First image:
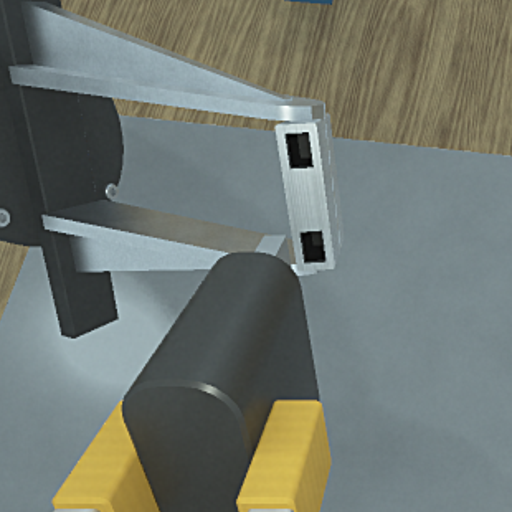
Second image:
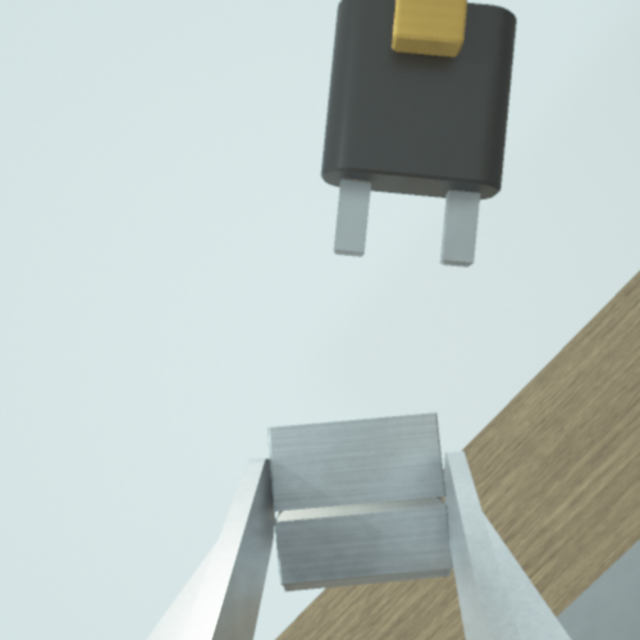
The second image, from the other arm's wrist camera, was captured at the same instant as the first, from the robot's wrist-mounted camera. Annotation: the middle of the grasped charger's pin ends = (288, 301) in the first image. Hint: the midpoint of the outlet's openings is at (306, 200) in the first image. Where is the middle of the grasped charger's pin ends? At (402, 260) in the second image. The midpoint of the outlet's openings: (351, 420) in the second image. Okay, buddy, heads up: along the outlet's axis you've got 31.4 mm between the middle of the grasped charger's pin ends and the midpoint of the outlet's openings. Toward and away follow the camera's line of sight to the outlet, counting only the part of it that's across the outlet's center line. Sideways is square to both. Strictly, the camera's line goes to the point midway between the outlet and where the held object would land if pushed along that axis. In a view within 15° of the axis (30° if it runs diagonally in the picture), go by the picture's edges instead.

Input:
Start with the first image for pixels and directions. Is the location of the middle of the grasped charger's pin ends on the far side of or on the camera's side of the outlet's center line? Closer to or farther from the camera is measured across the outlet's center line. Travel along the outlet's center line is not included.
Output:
far side
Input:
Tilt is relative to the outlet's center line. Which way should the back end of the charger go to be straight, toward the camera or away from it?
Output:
Toward the camera, by 12°.
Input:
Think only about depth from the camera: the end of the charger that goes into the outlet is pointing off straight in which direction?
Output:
Toward the camera
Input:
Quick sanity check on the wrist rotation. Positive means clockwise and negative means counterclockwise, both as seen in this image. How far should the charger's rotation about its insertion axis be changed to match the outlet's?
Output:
-2°
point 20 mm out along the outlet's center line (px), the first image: (293, 219)
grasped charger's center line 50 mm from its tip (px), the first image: (205, 488)
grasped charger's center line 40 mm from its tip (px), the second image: (421, 66)
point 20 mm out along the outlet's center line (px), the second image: (341, 321)
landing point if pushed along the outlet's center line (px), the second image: (418, 414)
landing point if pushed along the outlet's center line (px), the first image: (308, 257)
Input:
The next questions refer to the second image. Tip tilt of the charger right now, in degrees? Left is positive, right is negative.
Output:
+11°
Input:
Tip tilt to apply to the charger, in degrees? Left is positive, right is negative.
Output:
-11°
